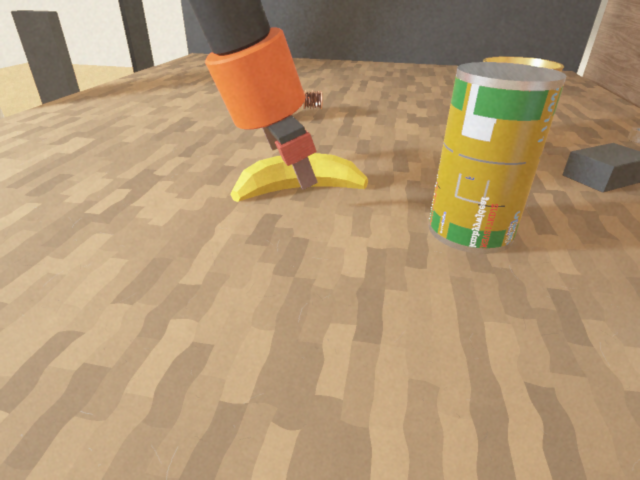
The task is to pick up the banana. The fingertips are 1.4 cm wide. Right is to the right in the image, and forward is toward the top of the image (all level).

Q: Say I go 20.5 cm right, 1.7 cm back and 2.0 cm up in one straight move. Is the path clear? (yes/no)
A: no
